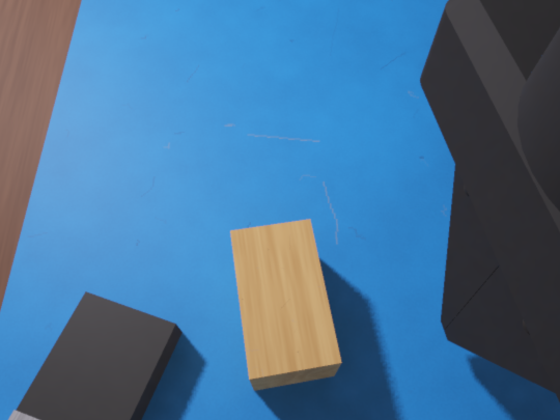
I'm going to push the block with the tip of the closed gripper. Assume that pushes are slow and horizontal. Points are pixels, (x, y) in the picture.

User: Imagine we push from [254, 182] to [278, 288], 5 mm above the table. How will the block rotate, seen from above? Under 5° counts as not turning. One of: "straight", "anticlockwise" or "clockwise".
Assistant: straight
